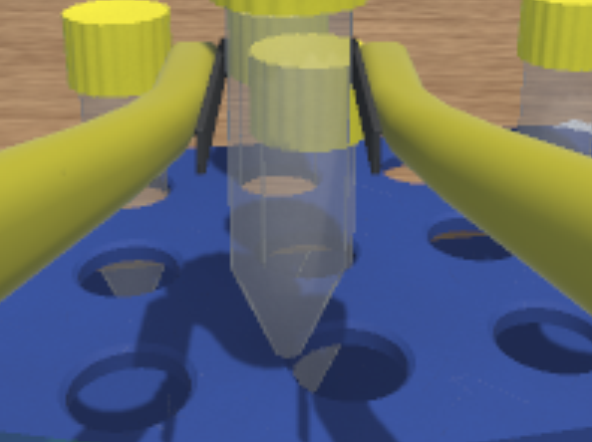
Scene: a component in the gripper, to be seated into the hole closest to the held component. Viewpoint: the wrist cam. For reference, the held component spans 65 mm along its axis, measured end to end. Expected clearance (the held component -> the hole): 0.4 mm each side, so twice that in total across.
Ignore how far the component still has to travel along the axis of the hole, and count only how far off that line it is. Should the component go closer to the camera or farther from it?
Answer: Closer
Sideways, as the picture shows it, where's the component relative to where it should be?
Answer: Too far left
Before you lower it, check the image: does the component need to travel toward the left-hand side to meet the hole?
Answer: No
